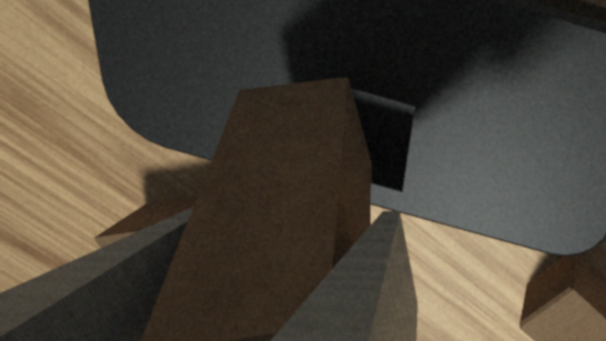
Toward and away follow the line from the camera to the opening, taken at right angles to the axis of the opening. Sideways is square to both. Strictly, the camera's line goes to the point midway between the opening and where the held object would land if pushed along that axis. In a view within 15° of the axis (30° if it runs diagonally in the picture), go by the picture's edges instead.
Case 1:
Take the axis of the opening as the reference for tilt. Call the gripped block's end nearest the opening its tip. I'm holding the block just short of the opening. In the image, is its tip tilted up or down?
Up
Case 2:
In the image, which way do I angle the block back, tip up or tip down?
Tip down
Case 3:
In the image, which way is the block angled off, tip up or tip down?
Tip up
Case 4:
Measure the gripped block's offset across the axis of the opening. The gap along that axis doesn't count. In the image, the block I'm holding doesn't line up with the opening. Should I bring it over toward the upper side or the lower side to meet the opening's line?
lower
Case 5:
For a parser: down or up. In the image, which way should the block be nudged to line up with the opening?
down
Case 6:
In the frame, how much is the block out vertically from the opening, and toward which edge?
7.9 mm, toward the top edge
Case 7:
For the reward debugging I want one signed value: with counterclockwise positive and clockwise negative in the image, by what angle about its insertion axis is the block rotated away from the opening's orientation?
17°
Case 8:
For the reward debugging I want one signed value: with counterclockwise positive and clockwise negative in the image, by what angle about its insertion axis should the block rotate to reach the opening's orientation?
-17°
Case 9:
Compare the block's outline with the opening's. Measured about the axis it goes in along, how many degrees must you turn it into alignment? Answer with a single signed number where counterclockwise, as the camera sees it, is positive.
-17 degrees
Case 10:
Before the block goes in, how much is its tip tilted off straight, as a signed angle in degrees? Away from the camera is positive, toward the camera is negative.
+7°
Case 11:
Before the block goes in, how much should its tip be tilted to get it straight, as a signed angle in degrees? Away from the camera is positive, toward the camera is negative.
-7°
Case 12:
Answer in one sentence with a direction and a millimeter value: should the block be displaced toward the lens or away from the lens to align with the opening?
It should be displaced 2.3 mm toward the lens.
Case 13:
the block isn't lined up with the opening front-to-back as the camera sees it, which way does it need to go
forward, toward the camera
